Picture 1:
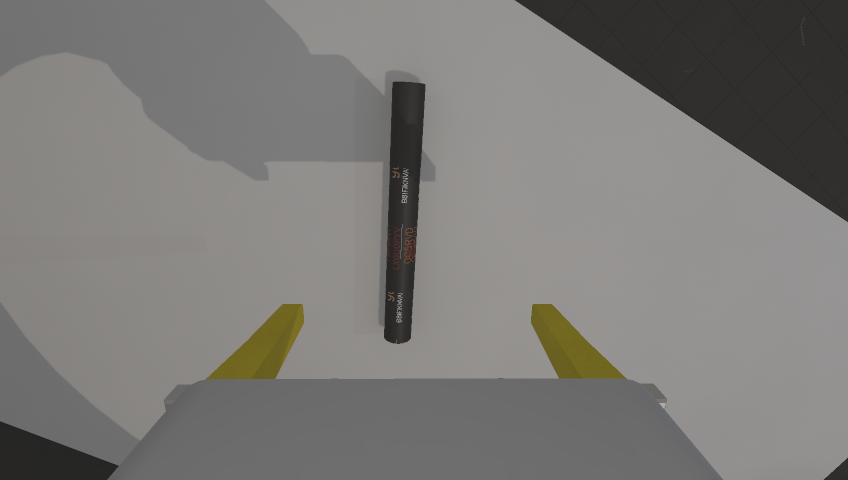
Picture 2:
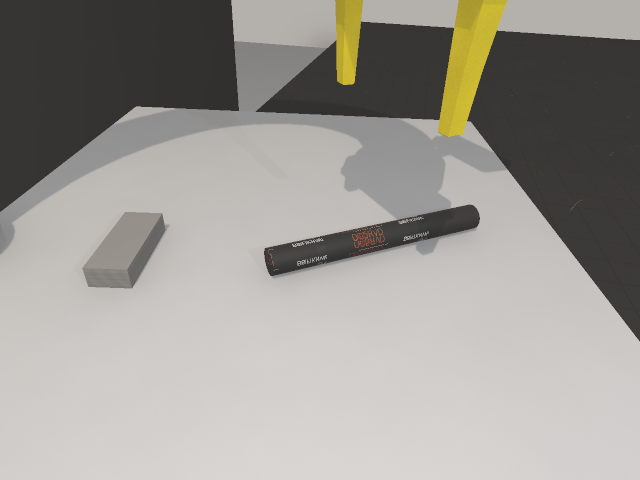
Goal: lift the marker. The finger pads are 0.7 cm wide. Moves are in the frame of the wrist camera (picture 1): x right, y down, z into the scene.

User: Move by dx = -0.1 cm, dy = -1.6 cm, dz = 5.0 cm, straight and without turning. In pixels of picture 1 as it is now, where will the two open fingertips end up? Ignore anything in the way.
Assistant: [334, 259] and [501, 260]

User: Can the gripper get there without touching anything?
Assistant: Yes.

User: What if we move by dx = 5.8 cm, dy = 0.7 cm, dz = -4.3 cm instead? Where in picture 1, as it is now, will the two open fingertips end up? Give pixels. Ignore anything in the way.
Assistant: [492, 375] and [821, 375]

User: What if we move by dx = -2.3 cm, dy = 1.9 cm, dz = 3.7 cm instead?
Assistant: [277, 341] and [457, 341]

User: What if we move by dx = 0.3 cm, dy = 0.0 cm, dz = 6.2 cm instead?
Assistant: [347, 289] and [504, 290]

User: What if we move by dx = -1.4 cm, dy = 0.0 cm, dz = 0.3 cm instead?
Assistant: [267, 310] and [490, 311]

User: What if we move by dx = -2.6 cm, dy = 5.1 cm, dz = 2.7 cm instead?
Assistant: [259, 423] and [450, 422]

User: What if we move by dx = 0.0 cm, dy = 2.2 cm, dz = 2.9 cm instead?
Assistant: [324, 352] and [512, 352]

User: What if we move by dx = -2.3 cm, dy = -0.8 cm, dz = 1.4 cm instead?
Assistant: [253, 284] and [460, 284]

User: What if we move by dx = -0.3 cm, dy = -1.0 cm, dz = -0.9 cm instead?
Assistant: [284, 285] and [528, 285]
